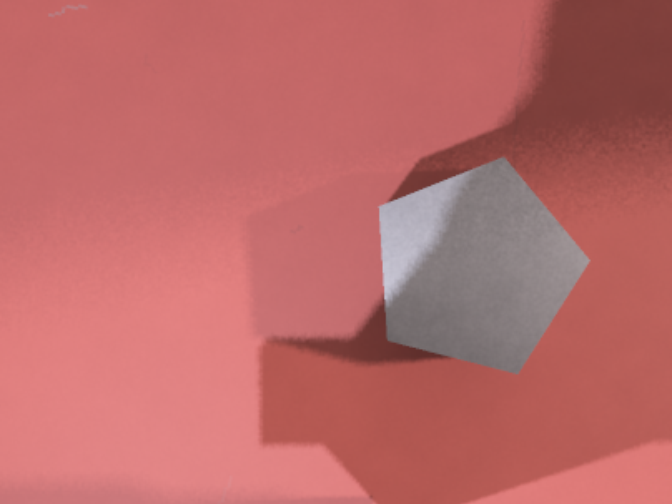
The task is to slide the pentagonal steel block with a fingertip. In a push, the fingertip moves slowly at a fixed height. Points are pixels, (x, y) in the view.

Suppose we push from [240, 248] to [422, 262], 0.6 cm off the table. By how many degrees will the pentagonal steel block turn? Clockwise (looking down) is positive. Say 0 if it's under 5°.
0
